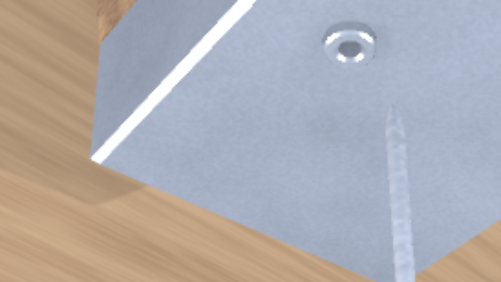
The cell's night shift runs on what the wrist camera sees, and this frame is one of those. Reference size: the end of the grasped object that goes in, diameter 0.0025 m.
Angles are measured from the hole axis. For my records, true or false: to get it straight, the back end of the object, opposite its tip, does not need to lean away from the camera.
True
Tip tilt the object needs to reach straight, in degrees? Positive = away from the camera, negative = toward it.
+3°
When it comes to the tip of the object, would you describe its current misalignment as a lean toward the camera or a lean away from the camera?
Toward
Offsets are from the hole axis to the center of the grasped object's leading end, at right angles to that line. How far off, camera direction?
0.8 mm too close to the camera.
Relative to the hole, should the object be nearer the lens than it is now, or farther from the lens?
Farther
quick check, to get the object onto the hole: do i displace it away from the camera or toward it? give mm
away from the camera, 0.8 mm
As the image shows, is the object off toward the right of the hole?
Yes
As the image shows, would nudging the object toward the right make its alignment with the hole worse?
Yes
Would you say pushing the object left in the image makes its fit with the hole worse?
No
